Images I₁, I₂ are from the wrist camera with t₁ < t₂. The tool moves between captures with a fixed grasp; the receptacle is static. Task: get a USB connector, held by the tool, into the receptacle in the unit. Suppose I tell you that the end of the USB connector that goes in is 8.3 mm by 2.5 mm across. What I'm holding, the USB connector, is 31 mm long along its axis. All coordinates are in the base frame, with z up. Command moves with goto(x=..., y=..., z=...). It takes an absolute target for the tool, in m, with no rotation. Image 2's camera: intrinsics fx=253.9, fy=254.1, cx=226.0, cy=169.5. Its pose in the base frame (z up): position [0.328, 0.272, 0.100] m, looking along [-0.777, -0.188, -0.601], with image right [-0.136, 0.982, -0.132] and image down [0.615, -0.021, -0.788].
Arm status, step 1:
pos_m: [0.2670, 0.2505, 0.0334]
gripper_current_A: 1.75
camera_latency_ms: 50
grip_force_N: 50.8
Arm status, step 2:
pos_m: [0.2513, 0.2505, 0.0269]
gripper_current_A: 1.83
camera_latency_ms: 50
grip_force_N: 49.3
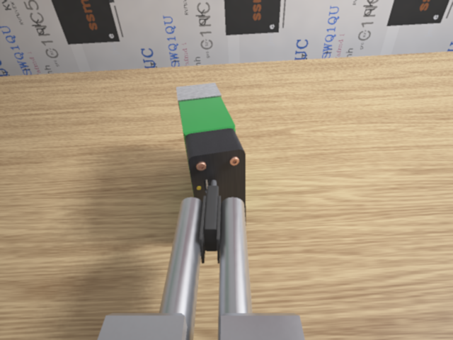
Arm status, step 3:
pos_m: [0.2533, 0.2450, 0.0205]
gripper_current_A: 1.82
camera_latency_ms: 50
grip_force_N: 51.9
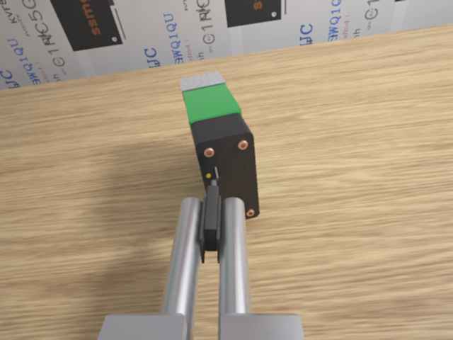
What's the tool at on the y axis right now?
0.2450

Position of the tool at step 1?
[0.2670, 0.2505, 0.0334]
